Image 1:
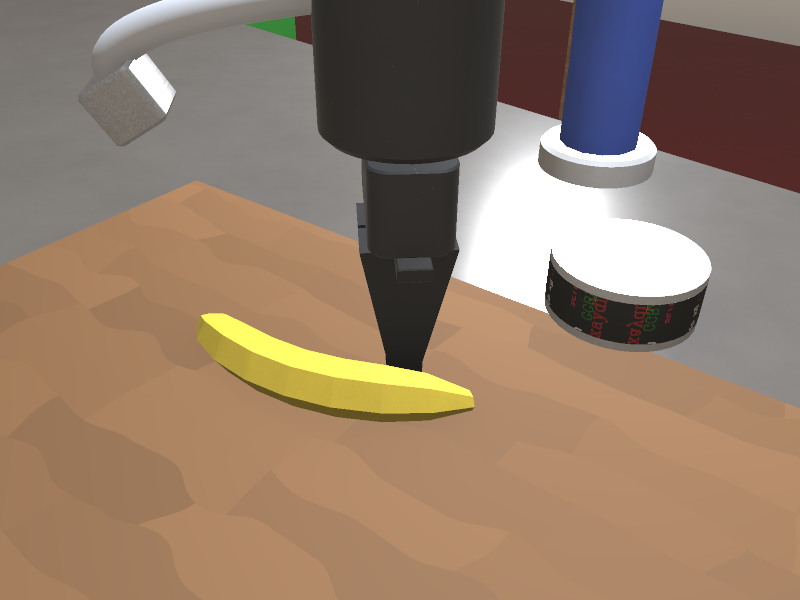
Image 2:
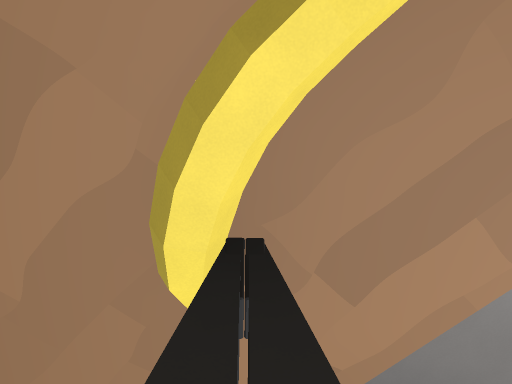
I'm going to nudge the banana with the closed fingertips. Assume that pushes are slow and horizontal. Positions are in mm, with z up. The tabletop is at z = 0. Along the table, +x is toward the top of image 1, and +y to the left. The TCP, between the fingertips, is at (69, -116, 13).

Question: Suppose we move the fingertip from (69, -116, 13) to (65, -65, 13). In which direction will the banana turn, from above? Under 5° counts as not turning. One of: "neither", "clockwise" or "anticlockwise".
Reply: clockwise
